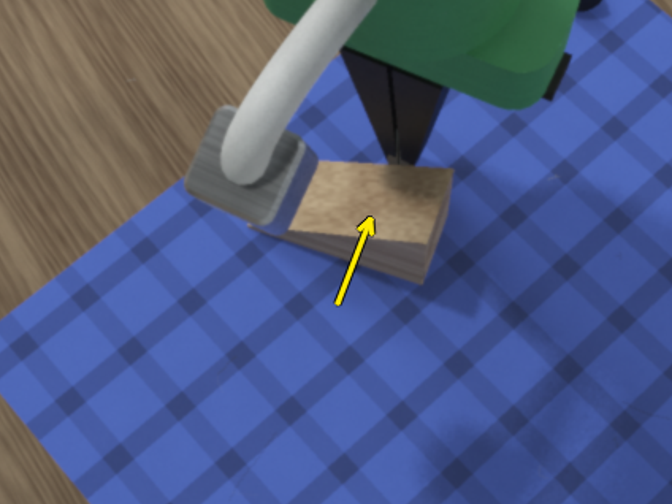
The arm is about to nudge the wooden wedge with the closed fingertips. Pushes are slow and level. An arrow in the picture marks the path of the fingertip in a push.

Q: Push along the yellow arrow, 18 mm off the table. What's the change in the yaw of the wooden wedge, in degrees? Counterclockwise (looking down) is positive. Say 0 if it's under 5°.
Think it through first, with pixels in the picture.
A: The push goes from [337, 303] to [370, 219].
In the picture, it goes mostly up.
The center of mass is at [373, 215].
The push's line passes through the center of mass.
Pushing up, through the center of mass, slides it with almost no turn.
Answer: 0
